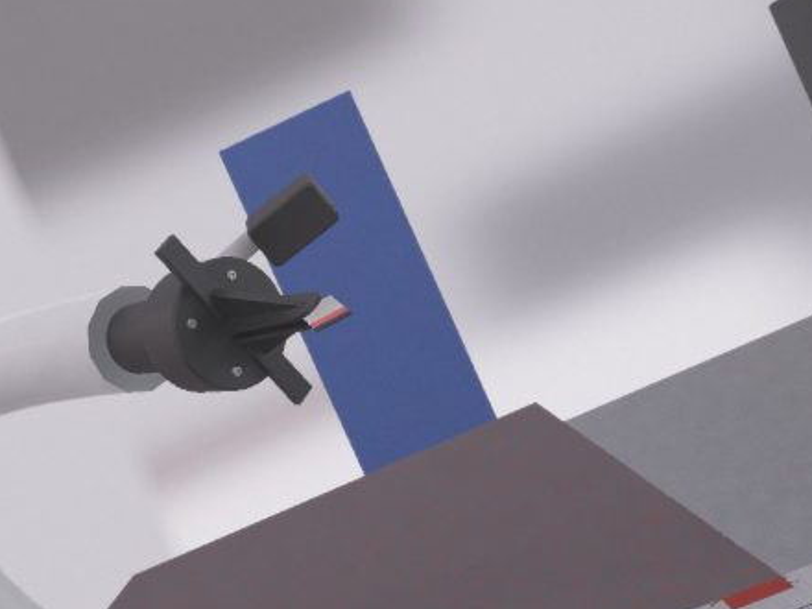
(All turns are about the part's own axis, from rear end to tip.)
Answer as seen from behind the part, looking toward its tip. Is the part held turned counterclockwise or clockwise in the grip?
counterclockwise
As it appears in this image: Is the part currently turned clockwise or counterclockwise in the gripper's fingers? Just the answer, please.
clockwise
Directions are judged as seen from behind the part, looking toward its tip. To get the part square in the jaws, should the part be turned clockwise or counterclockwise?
clockwise
